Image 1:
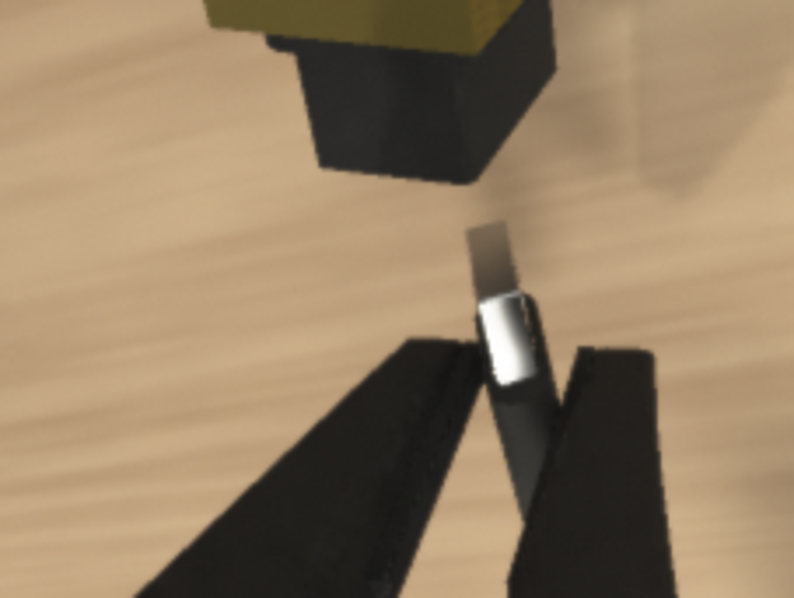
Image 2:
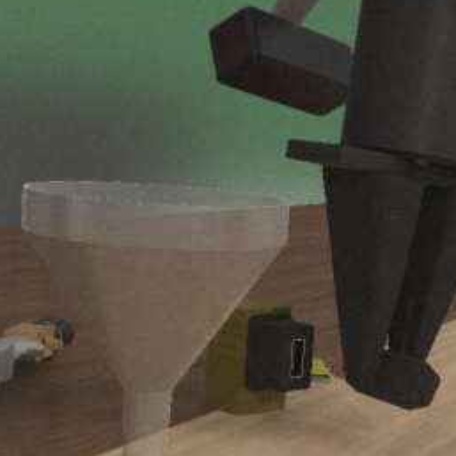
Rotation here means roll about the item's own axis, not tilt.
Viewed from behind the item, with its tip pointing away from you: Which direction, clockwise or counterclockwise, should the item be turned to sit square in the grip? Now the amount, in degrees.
22 degrees counterclockwise
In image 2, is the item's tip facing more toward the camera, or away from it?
Away
